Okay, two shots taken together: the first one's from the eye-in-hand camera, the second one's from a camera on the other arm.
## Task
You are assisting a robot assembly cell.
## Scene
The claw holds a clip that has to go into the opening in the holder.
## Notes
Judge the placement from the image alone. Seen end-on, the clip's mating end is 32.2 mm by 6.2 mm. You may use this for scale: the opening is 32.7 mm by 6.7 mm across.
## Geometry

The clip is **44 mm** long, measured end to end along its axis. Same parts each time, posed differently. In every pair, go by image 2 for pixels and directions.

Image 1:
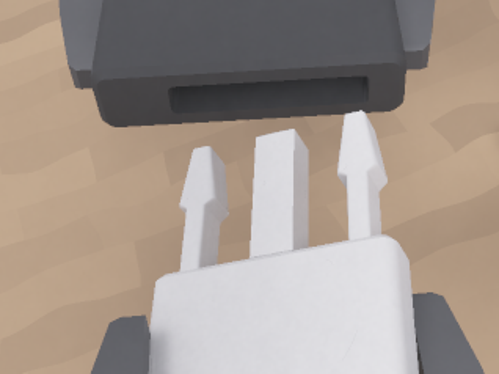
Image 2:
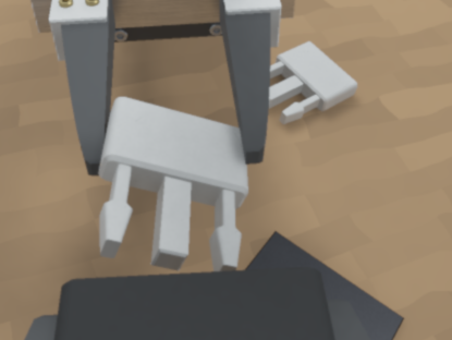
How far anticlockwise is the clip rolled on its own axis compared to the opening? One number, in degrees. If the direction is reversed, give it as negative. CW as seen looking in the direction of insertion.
19.8

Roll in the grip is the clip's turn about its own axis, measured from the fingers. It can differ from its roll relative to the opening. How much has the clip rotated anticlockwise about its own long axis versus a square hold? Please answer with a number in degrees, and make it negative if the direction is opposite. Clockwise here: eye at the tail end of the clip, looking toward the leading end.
20.8

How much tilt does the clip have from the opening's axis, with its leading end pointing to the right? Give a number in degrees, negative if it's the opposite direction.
-3.5
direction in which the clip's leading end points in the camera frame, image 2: [0.01, 0.65, -0.76]

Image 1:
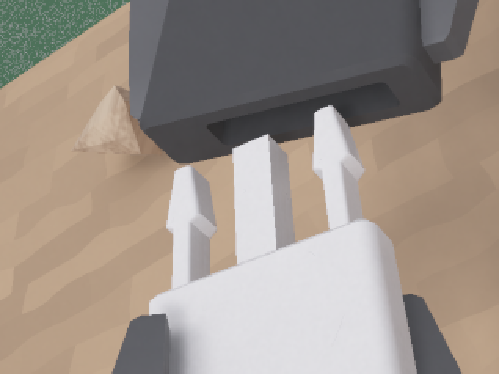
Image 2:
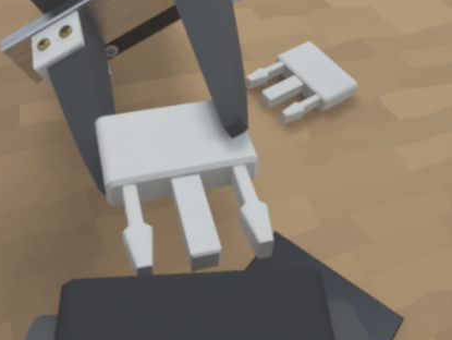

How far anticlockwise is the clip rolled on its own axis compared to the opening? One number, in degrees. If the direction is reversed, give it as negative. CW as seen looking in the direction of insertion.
1.0

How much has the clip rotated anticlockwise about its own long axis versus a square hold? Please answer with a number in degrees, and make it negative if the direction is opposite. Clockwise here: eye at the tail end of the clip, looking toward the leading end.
27.6

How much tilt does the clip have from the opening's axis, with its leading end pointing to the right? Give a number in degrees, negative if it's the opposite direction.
10.8
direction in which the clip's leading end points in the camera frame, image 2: [0.25, 0.67, -0.70]

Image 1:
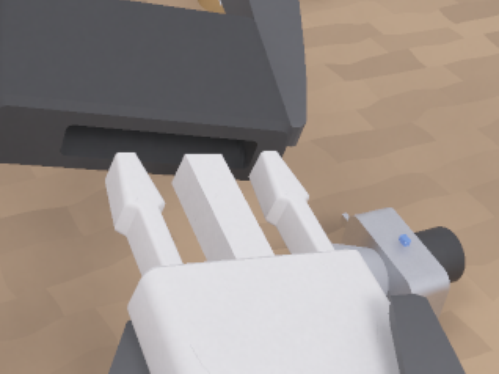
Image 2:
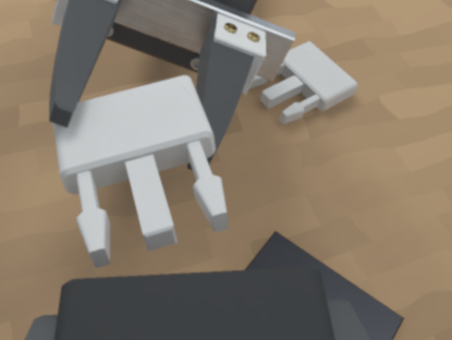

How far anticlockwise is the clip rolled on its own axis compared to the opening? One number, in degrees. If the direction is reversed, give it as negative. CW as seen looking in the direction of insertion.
-5.5

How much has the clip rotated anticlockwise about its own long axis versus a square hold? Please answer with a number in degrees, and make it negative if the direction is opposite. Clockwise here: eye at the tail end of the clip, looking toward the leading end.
-27.9

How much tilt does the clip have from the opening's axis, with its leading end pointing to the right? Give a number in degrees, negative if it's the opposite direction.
12.7
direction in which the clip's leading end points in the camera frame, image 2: [0.28, 0.65, -0.71]
